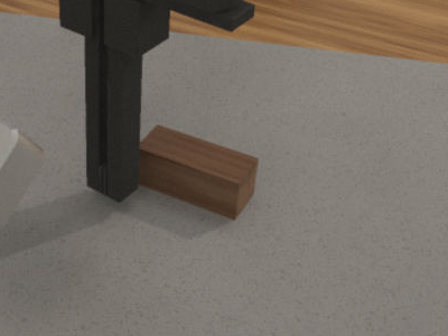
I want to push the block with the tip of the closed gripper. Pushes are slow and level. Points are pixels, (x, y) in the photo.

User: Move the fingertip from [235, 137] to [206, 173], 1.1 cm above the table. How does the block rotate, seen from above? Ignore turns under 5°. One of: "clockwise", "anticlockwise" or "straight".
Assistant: clockwise

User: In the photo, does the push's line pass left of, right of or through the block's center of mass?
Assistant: Right of it

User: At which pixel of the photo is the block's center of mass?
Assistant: [195, 170]

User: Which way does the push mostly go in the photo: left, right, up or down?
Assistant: down
